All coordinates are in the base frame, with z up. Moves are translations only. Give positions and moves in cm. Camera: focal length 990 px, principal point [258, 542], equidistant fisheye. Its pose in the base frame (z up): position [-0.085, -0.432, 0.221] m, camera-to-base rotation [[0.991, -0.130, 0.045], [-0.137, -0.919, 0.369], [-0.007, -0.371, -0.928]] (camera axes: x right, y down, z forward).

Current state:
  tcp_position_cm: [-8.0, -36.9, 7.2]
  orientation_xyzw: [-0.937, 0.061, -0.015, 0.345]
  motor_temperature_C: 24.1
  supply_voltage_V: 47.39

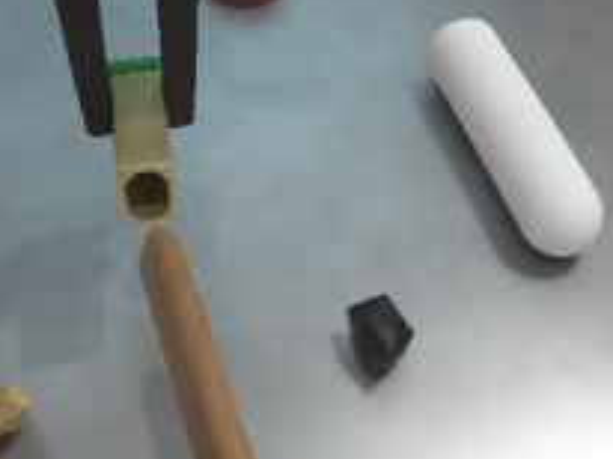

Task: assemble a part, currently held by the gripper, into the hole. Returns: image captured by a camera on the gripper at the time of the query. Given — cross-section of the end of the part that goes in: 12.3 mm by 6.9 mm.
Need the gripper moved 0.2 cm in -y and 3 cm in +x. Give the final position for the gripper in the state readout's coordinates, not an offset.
[-5.0, -37.1, 7.2]

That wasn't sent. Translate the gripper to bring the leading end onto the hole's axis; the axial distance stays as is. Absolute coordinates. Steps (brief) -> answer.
Now at [-8.0, -36.9, 7.2]
Move by [-0.1, -0.1, -1.5]
x: -8.0 - 0.1 = -8.1
y: -36.9 - 0.1 = -37.0
z: 7.2 - 1.5 = 5.7
=> [-8.1, -37.0, 5.7]
